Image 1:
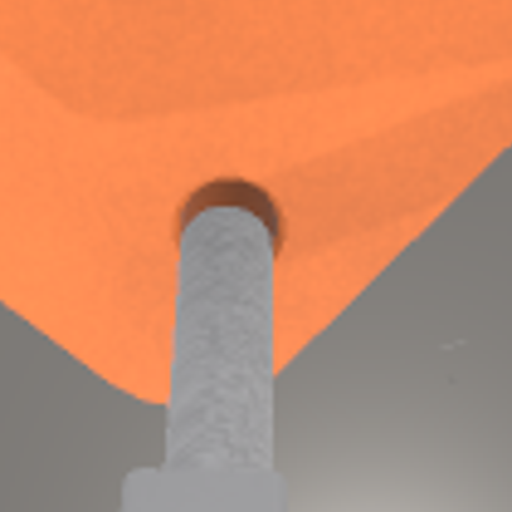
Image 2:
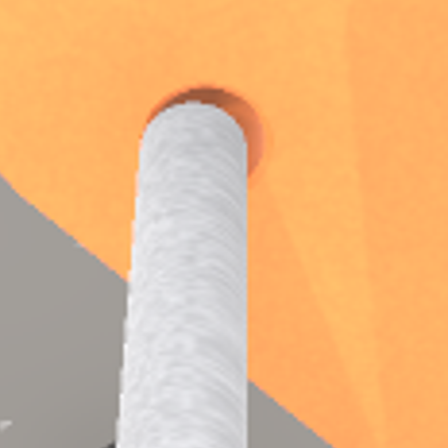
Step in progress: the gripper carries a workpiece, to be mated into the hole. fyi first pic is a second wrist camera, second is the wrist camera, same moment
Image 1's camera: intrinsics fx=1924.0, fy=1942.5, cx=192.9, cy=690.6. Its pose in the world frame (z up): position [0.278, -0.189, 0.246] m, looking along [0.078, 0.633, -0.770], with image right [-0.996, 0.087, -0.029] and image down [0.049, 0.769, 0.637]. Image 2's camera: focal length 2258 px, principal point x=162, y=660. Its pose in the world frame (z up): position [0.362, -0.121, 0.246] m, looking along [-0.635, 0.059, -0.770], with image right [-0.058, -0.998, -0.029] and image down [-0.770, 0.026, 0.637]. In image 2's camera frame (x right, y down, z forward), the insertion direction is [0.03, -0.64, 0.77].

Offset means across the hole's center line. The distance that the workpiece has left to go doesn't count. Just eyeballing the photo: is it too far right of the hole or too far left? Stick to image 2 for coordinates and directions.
It's too far left.
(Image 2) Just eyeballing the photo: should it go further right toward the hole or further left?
It should go further right.
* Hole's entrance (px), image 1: x=228, y=228
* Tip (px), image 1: x=226, y=249
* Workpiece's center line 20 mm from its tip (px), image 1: x=222, y=370
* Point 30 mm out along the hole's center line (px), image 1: x=223, y=417
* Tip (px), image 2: x=193, y=152
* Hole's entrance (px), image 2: x=207, y=144
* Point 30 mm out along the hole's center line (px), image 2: x=200, y=365
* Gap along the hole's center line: 1.7 mm
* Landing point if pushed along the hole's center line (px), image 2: x=193, y=141
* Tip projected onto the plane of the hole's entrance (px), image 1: x=226, y=239
